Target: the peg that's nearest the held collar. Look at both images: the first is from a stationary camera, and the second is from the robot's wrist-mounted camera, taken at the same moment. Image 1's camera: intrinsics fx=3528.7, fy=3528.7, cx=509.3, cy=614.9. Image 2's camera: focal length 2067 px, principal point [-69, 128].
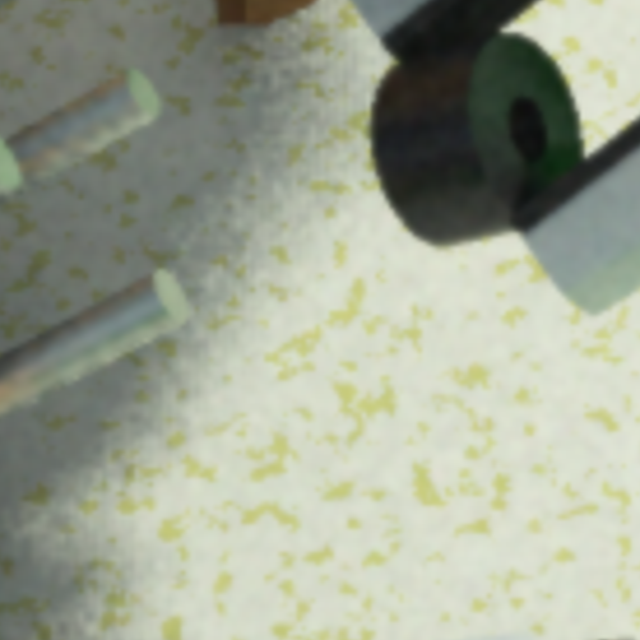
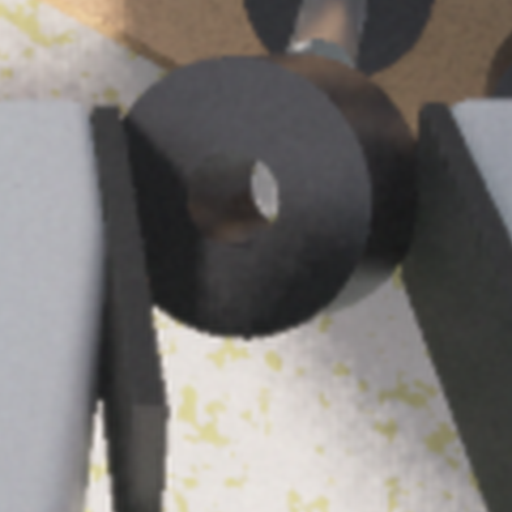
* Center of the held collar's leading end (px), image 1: [427, 153]
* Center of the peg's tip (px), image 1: [171, 295]
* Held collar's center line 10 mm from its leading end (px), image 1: [496, 136]
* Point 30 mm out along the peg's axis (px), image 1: [376, 185]
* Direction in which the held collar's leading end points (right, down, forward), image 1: [-0.81, 0.12, 0.58]
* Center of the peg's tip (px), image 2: [318, 72]
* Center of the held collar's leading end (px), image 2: [294, 184]
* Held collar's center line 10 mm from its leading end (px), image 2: [252, 194]
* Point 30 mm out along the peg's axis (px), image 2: [297, 163]
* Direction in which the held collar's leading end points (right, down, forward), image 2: [0.49, -0.05, 0.87]
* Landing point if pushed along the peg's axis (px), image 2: [321, 66]
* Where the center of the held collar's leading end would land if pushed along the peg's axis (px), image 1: [168, 293]
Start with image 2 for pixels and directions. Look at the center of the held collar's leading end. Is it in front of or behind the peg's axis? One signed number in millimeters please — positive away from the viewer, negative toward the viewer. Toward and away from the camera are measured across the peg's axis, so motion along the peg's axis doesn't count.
-0.7
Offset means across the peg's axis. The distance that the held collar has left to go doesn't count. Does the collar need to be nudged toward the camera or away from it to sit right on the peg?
Away from it
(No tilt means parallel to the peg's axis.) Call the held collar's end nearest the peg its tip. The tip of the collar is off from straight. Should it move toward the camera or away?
toward
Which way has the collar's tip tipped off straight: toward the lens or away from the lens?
Away from the lens, by 10.1°.
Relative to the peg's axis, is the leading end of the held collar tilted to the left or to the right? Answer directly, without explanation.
Right
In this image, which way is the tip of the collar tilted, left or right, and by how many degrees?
Right, 18.0 degrees
